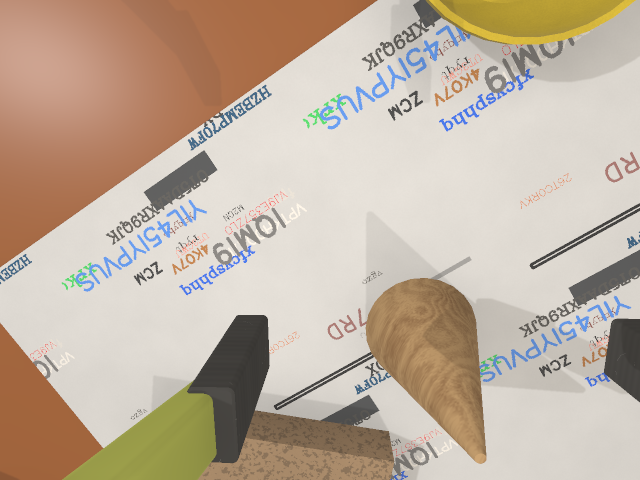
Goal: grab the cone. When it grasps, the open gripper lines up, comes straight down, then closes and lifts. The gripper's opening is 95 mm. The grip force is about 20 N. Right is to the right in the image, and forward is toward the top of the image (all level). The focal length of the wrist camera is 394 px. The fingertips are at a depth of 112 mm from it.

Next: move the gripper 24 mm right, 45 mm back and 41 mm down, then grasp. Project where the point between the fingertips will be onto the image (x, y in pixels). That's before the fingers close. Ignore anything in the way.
(464, 402)

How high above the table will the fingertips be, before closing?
83 mm

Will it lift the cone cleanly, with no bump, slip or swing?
Yes

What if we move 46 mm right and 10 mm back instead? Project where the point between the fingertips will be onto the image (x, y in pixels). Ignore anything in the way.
(594, 379)

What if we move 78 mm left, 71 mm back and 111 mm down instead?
(254, 365)
